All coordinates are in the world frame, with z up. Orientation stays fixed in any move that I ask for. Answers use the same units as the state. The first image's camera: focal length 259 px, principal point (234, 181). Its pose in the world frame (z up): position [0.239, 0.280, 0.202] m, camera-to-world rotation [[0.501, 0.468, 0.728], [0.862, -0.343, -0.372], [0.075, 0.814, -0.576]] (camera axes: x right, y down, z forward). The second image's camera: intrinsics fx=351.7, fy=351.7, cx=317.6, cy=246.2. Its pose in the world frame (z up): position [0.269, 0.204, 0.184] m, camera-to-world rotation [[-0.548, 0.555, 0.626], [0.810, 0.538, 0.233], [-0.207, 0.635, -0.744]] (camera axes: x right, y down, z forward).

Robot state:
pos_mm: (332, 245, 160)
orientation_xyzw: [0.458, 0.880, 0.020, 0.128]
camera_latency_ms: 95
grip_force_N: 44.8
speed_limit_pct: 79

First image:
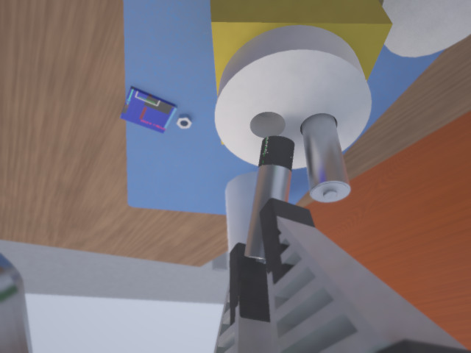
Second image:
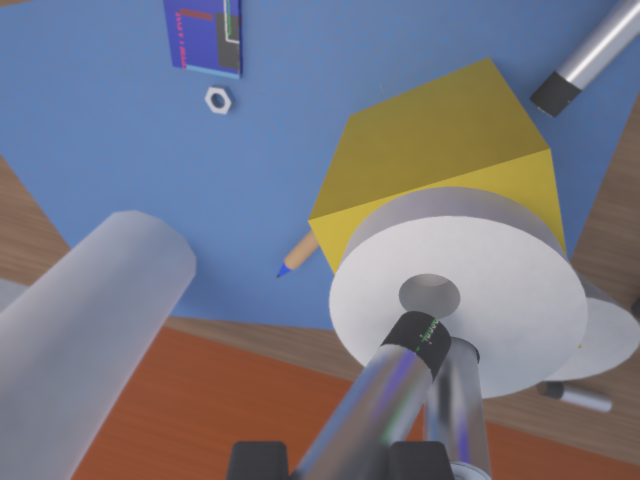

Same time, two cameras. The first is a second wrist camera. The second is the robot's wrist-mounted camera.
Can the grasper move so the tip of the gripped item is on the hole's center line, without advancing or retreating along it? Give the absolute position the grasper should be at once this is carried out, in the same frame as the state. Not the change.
(327, 242, 159)
